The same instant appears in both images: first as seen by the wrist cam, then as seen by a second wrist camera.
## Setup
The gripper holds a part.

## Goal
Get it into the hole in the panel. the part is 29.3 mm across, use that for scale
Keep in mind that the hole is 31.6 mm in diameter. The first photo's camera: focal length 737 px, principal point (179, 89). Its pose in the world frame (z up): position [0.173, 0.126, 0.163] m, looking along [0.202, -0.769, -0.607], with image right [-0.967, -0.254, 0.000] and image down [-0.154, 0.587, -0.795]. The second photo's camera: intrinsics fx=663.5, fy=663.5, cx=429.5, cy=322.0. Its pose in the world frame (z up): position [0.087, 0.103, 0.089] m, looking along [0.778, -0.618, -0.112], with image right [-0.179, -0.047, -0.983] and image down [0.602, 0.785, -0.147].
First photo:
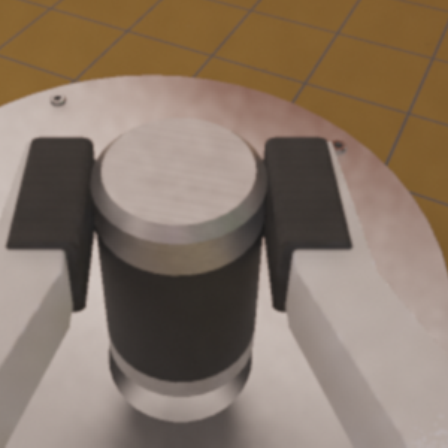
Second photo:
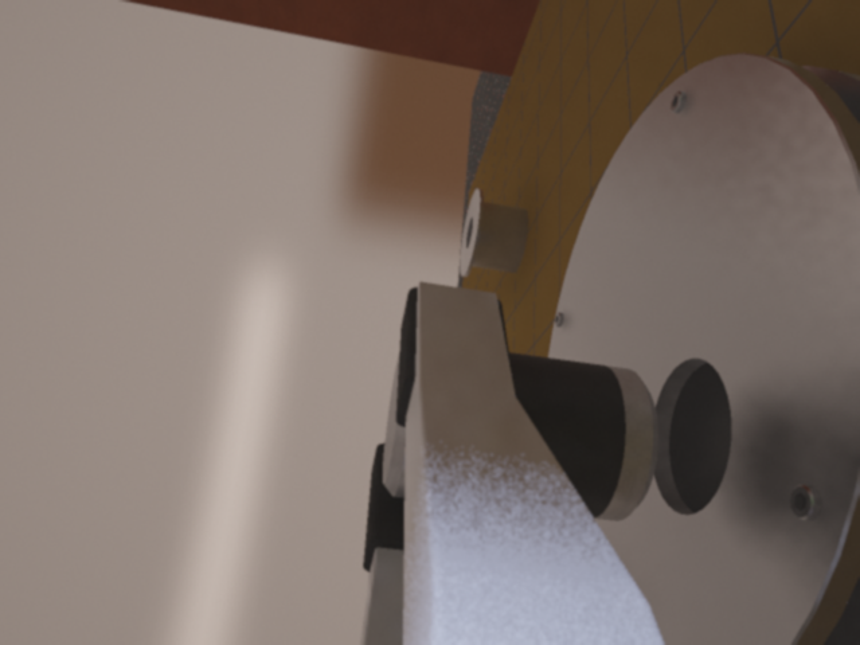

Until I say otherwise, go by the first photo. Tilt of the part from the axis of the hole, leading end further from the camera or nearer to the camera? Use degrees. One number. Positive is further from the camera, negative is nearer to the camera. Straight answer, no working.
0
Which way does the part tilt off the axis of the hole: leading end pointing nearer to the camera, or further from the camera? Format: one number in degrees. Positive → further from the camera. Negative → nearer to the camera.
0
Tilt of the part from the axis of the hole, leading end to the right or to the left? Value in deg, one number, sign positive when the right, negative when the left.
1
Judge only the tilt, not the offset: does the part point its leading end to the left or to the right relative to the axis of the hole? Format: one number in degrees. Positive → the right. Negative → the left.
1
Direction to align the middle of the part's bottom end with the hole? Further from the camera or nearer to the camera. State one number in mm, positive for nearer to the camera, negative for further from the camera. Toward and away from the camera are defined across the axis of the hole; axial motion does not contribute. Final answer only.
-5.1
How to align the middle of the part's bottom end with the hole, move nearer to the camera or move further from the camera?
Further
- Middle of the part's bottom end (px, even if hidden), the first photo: (181, 334)
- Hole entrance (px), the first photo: (180, 352)
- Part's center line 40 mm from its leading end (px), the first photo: (179, 194)
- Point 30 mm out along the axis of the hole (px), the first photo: (180, 262)
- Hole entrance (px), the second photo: (686, 434)
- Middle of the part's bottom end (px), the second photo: (628, 444)
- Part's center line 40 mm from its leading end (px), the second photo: (426, 419)
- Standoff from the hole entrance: 13.9 mm
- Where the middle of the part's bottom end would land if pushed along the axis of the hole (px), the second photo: (695, 453)
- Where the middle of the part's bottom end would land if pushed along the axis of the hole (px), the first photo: (181, 373)
